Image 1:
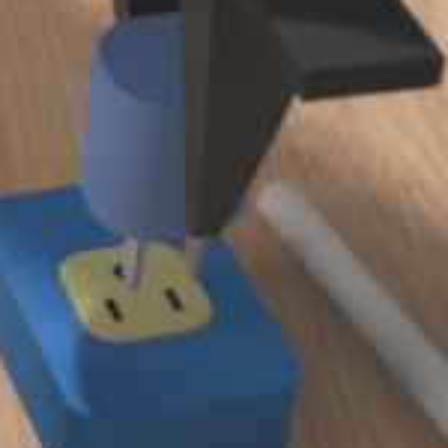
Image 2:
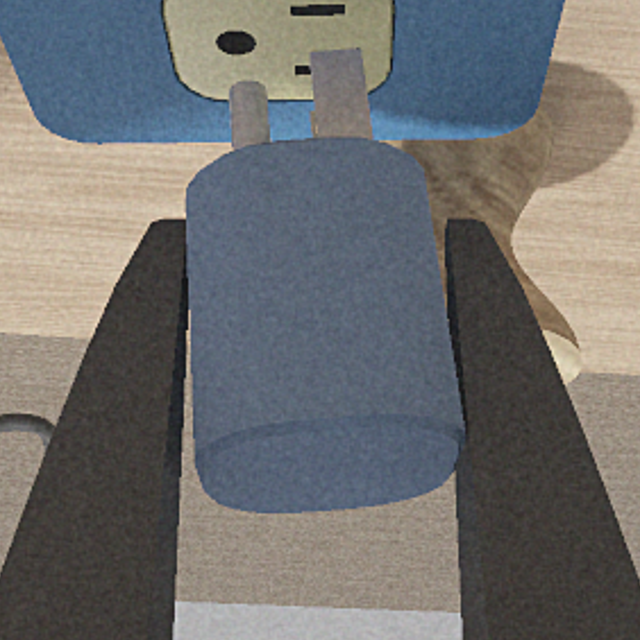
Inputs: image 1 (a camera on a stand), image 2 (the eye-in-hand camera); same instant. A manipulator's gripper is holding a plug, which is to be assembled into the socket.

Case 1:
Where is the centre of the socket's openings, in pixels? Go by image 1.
(135, 289)
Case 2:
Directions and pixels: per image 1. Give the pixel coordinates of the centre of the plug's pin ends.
(152, 259)
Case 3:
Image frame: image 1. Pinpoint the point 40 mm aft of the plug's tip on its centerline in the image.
(176, 101)
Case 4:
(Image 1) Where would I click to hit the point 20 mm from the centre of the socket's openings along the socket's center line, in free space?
(143, 209)
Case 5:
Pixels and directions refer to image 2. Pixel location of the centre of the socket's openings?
(280, 42)
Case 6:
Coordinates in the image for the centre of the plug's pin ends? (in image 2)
(293, 85)
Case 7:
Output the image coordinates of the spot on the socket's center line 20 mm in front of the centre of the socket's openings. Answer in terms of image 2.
(277, 170)
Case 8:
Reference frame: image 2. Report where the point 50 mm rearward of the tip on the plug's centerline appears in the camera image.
(330, 472)
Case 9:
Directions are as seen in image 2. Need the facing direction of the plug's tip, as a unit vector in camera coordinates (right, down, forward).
[-0.08, -0.87, 0.49]
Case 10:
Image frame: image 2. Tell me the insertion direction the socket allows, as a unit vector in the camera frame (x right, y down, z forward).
[0.01, -0.87, 0.50]
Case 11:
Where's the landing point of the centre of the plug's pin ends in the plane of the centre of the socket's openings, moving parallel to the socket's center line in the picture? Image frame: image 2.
(294, 31)
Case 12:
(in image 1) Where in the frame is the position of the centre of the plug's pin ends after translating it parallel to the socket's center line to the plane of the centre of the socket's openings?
(148, 293)
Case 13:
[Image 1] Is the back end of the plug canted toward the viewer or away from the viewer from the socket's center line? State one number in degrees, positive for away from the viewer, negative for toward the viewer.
-4.7
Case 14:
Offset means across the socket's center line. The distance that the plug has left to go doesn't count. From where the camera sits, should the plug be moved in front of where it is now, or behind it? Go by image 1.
behind
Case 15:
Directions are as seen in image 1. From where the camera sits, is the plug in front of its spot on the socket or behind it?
in front
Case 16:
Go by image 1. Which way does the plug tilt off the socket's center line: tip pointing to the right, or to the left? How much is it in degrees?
left, 1.7°
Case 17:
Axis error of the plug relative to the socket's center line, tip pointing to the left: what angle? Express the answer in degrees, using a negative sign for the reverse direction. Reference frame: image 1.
+1.7
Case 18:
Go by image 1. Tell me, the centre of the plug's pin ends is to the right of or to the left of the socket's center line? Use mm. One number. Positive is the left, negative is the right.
-2.8
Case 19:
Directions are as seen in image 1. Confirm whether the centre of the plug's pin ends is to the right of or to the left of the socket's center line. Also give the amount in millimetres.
right, 2.8 mm
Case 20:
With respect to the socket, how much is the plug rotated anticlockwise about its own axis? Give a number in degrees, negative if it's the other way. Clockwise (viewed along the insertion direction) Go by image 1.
-1.4
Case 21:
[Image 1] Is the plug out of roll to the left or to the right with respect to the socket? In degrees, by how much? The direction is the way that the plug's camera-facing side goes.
left, 1.4°
